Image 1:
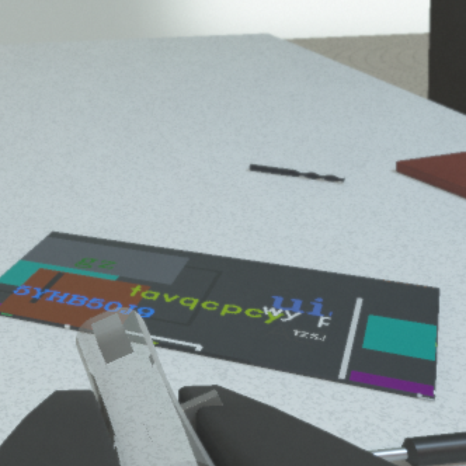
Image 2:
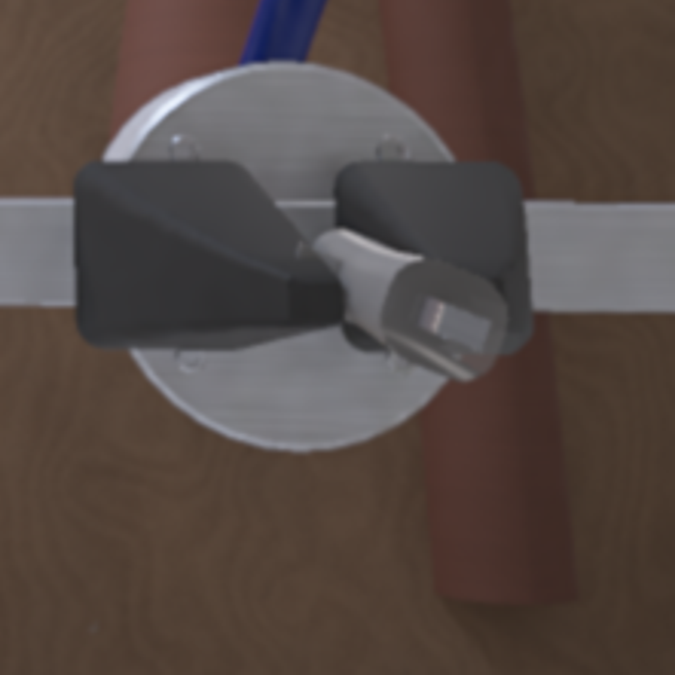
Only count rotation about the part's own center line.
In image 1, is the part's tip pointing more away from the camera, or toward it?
away

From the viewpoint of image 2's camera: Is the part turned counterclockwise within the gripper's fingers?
no
